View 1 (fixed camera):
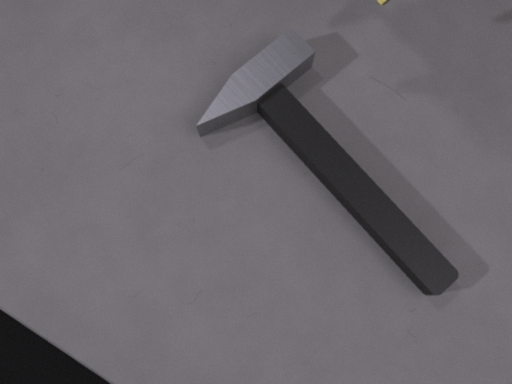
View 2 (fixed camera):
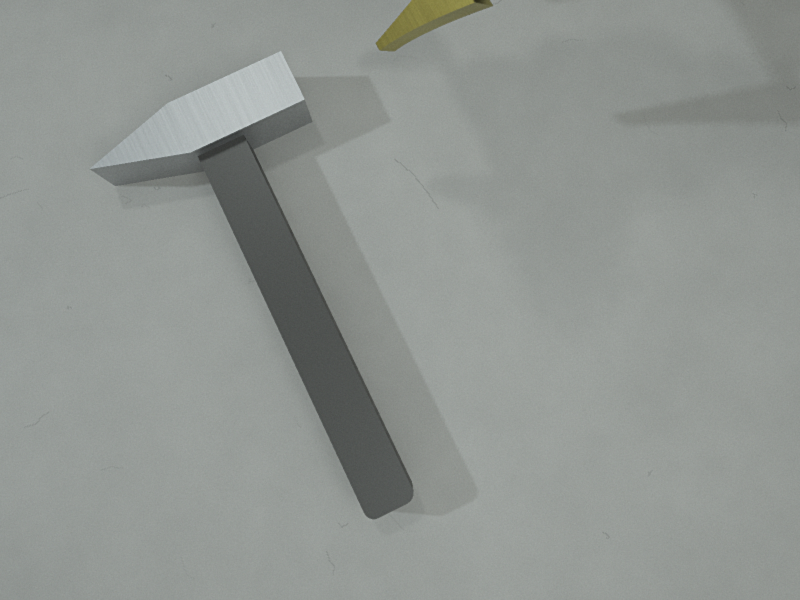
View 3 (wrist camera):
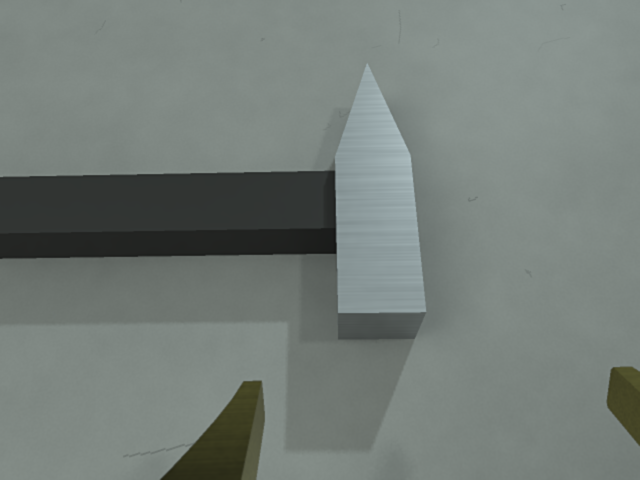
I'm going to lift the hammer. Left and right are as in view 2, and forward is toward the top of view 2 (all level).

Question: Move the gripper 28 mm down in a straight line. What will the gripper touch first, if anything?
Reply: Nothing
